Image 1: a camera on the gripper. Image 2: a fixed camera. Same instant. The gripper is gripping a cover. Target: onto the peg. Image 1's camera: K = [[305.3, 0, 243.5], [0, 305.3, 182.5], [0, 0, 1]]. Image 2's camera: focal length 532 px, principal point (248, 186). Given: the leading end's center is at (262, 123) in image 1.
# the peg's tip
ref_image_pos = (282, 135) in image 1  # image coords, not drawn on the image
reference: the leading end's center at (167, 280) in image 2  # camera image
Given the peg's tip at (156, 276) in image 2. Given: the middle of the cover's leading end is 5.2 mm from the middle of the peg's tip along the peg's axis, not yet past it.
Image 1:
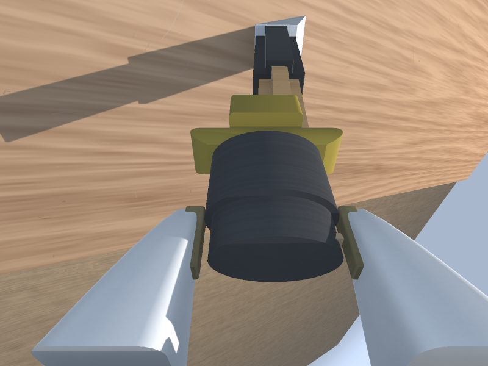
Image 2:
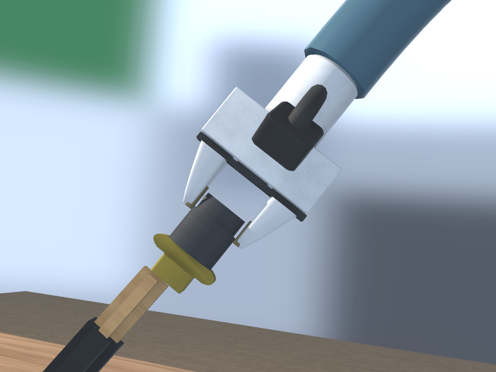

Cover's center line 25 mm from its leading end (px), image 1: (265, 156)
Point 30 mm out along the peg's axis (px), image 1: (285, 174)
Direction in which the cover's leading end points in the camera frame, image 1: [0.00, -0.66, 0.75]
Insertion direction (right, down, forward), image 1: [0.05, -0.65, 0.76]
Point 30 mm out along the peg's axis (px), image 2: (181, 247)
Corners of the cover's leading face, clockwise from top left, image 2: (149, 269), (157, 267), (184, 290), (179, 294)
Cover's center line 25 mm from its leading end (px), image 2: (188, 255)
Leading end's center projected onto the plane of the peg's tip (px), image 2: (163, 285)
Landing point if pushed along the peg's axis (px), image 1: (262, 118)
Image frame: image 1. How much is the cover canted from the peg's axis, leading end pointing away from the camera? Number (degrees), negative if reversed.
-1
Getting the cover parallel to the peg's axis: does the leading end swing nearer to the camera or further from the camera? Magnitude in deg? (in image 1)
1° further
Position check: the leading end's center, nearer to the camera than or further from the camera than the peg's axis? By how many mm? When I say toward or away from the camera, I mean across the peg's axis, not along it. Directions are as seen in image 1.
10 mm nearer
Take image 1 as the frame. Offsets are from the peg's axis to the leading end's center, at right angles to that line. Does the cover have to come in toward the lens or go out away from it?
out
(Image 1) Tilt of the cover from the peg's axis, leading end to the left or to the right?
Left
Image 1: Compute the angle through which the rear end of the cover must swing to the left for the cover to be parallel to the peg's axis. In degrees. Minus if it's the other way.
+3
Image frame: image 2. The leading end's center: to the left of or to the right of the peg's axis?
Right
